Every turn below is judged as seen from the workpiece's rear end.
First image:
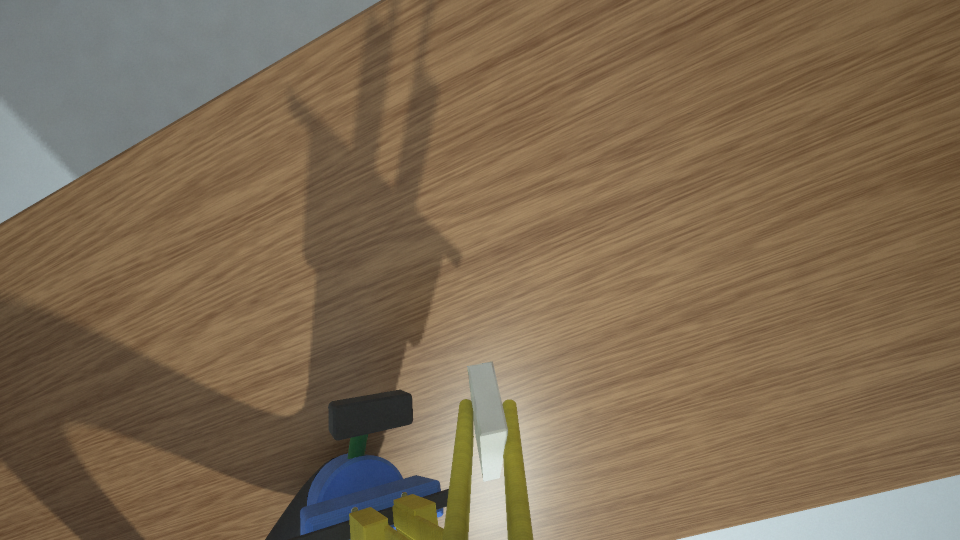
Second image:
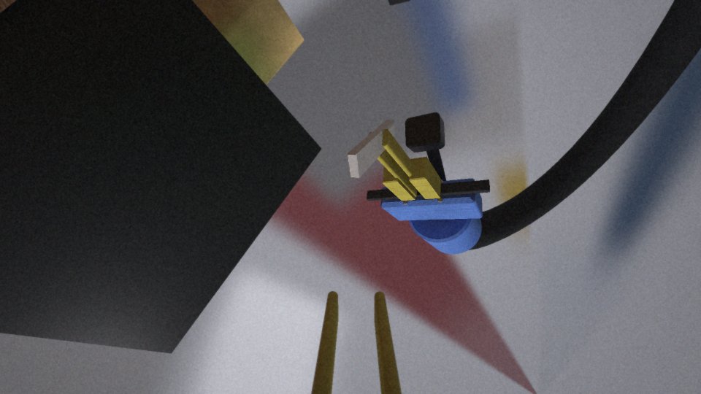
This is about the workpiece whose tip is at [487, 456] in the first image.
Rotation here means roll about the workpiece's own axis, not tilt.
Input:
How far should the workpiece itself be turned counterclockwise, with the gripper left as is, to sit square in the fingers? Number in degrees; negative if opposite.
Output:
-11.6
